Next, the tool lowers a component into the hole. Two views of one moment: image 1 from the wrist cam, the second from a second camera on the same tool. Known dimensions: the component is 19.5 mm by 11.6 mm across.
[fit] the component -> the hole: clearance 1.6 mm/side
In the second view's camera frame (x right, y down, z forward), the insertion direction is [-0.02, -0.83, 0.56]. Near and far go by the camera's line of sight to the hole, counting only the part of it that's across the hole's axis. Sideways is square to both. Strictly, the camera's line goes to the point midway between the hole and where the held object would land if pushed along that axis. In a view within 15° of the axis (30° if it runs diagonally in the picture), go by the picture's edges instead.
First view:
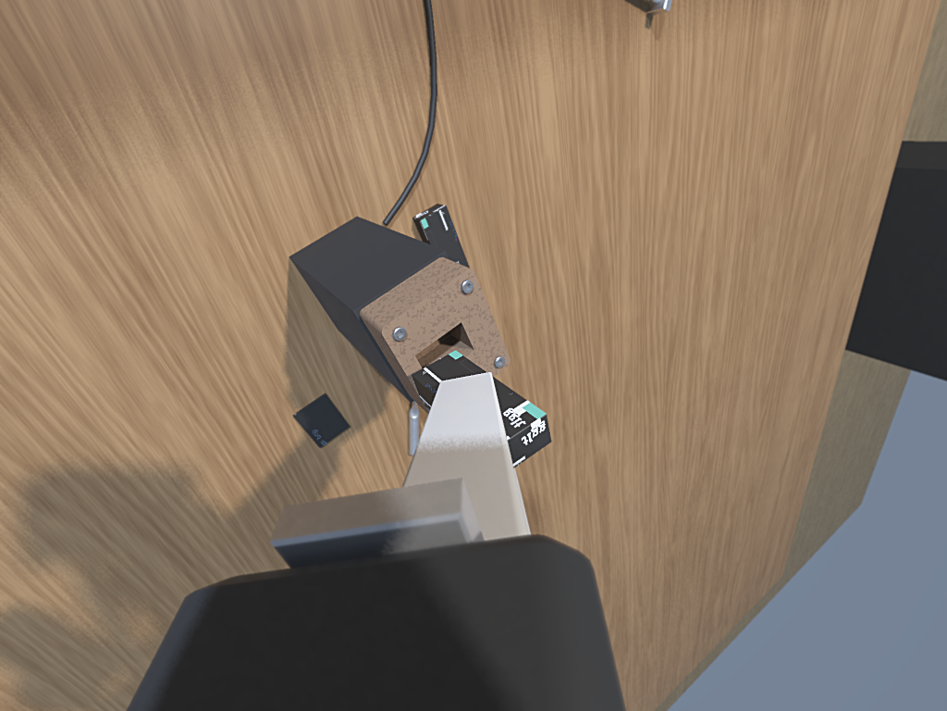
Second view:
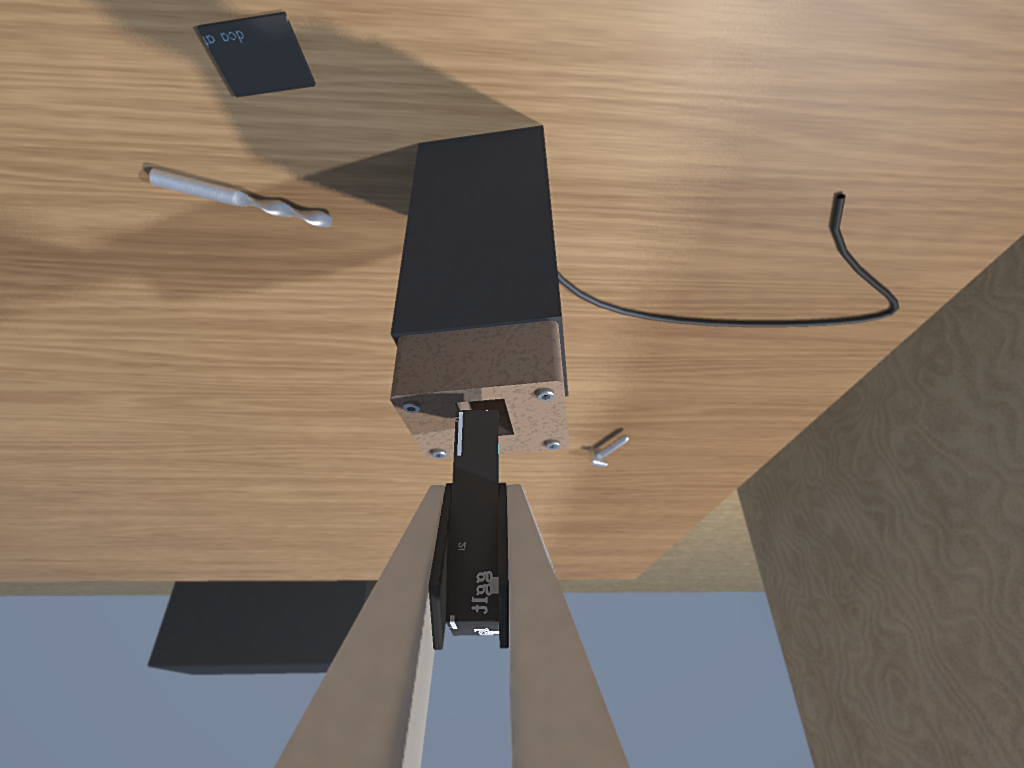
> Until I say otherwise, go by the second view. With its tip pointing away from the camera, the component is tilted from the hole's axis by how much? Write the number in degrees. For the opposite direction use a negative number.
0
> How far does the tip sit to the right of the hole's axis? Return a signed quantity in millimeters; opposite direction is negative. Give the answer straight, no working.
-2
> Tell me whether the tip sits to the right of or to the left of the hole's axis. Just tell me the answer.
Left
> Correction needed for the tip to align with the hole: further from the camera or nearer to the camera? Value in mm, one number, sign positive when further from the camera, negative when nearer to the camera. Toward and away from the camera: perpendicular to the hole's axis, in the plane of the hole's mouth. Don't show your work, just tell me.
9
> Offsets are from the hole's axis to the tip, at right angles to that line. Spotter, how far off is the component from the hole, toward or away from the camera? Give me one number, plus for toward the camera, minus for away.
+9 mm
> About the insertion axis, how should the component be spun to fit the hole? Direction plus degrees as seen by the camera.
CCW 9°
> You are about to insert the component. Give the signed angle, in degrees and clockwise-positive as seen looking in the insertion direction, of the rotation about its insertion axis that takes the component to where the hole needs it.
-9°
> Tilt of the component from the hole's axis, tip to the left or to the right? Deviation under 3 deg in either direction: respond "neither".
neither
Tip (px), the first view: (437, 374)
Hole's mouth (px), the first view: (445, 352)
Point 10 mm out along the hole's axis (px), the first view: (458, 362)
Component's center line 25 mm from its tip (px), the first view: (473, 403)
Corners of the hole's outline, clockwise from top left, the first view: (414, 355), (461, 322), (474, 349), (430, 382)
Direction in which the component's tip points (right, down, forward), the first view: [-0.53, -0.36, 0.76]
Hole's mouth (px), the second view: (486, 419)
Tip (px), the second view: (478, 427)
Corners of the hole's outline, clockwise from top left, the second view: (454, 402), (504, 398), (514, 434), (470, 438)
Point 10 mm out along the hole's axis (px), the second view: (486, 448)
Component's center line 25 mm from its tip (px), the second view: (476, 510)
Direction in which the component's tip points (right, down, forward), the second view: [-0.02, -0.83, 0.56]
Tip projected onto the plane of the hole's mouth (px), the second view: (478, 405)
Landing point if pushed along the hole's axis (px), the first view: (428, 366)
